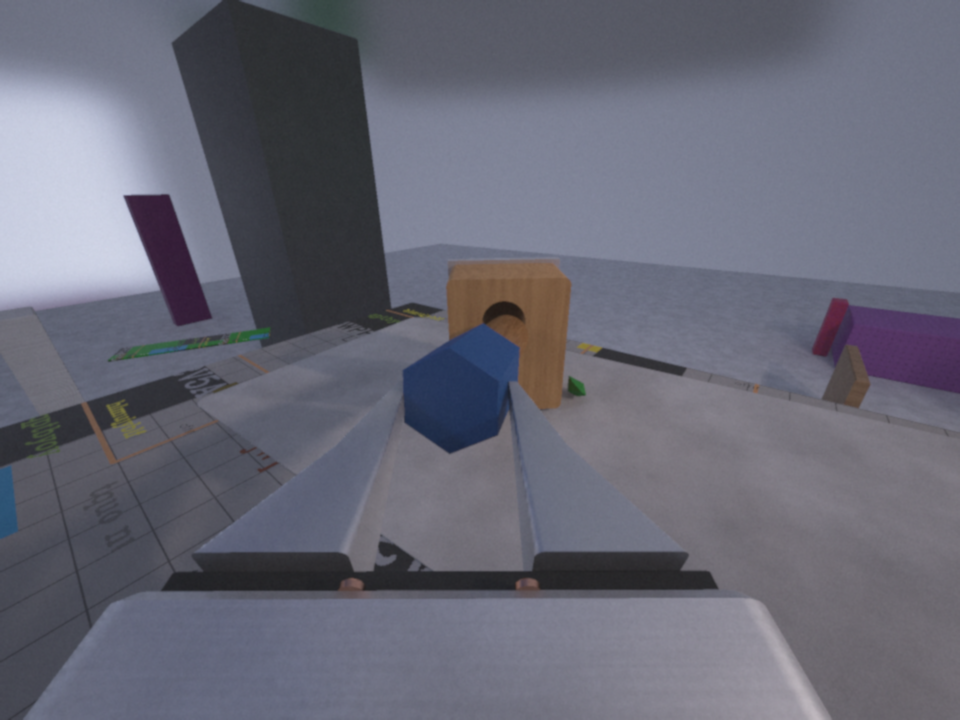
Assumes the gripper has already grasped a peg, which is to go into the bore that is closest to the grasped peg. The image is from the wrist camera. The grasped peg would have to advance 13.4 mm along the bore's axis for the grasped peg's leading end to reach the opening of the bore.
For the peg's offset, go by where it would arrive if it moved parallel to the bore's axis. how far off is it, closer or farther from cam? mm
farther, 5 mm
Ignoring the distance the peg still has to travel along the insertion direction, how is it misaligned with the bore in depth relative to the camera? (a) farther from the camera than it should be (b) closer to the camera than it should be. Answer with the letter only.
a
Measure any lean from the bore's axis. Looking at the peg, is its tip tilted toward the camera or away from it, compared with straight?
away
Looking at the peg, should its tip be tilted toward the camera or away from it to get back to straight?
toward
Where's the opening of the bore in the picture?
x=503, y=322
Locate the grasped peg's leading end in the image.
x=507, y=336
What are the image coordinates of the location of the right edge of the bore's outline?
x=525, y=318
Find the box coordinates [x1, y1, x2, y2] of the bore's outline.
[482, 301, 525, 342]
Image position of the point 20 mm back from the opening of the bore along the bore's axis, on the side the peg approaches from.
x=505, y=332
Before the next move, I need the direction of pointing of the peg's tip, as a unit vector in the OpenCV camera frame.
[0.24, -0.25, 0.94]
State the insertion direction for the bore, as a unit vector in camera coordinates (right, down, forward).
[0.00, -0.42, 0.91]
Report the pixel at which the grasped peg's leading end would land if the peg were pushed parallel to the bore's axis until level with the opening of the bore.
x=505, y=329
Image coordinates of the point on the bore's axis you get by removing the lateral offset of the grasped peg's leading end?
x=505, y=329
